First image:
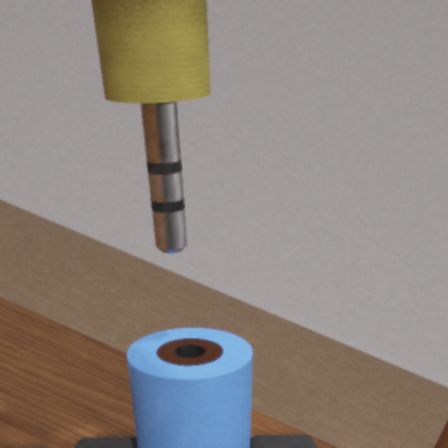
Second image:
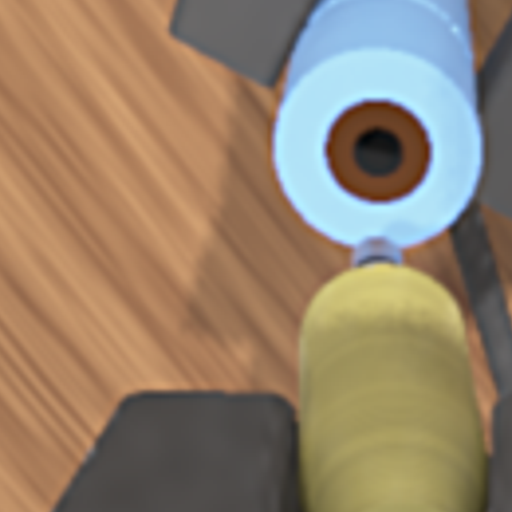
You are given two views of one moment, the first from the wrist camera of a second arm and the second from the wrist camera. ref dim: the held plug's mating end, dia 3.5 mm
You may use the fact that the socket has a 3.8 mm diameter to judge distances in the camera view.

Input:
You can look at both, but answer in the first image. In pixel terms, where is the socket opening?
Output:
(190, 351)
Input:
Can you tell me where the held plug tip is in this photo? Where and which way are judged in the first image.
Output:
(171, 249)
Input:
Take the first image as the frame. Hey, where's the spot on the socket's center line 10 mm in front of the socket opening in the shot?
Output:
(186, 262)
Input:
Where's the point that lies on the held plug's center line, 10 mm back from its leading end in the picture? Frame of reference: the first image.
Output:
(162, 144)
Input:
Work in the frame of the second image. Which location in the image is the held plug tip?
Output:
(376, 257)
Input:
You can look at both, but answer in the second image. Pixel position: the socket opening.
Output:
(378, 152)
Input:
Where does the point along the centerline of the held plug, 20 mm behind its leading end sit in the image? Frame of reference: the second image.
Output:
(387, 385)
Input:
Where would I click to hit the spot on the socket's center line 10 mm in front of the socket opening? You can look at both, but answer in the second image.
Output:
(375, 204)
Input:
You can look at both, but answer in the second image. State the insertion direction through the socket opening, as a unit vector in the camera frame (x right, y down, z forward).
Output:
[-0.05, -0.57, 0.82]
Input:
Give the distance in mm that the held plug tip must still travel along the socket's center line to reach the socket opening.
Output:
10.5 mm
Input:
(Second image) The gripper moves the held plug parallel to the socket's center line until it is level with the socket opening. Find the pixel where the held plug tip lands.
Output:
(378, 199)
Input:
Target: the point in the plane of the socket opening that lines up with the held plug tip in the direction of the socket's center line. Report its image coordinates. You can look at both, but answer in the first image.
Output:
(177, 341)
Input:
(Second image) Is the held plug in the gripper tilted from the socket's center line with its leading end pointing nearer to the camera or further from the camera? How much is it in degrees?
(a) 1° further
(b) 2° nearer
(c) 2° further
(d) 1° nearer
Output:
c
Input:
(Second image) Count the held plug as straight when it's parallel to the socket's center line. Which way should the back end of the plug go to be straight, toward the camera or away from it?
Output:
Away from the camera, by 2°.
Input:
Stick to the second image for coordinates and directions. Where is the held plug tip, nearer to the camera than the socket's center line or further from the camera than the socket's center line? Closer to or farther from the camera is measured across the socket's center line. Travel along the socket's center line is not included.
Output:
Further
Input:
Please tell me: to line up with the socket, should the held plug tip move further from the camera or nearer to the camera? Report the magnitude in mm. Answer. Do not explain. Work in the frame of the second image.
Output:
3.6 mm nearer
